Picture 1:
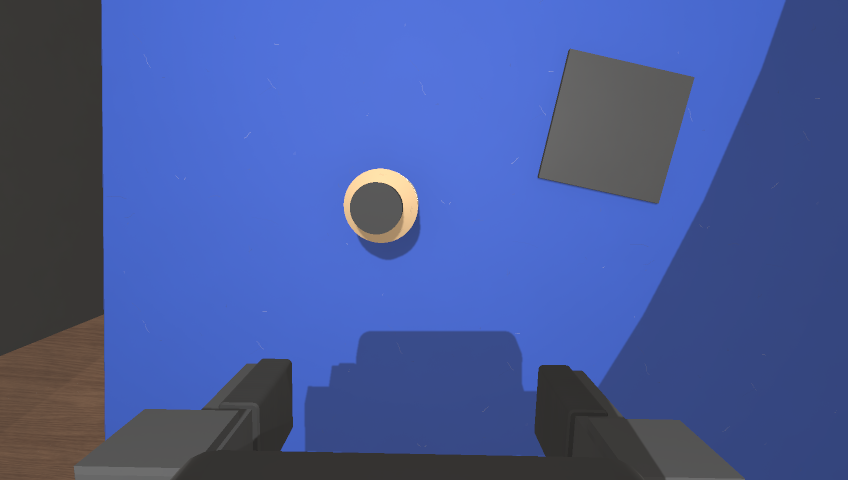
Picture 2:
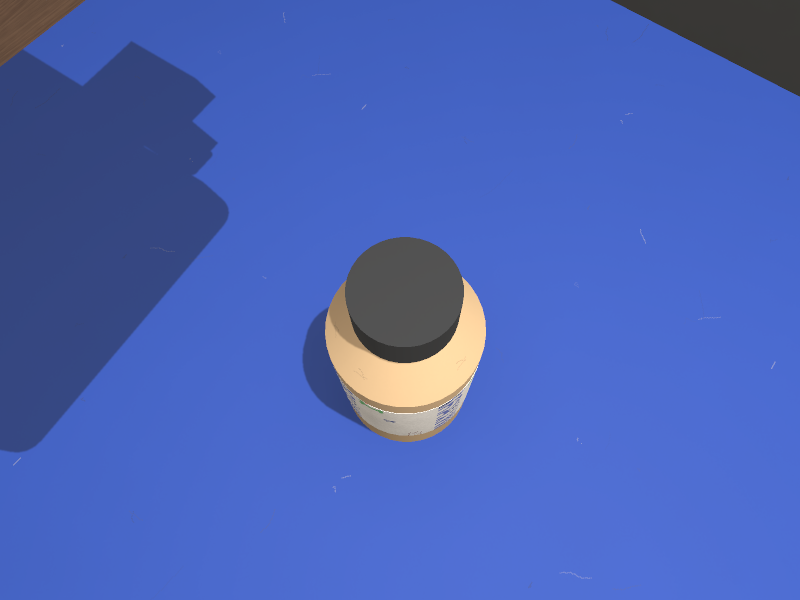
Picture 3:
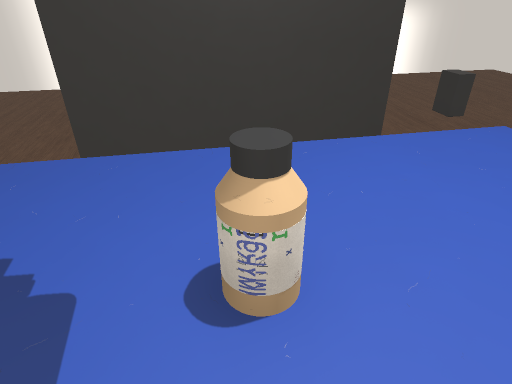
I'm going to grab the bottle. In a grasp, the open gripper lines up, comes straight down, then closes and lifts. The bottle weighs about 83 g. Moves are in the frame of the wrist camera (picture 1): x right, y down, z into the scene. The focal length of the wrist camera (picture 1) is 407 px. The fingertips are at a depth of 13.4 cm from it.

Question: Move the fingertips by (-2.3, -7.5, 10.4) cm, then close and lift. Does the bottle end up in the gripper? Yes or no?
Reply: Yes

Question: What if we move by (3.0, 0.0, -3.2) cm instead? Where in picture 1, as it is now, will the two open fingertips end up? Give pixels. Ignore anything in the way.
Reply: (370, 443) and (688, 449)

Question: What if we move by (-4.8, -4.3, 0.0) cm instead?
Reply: (145, 262) and (389, 268)
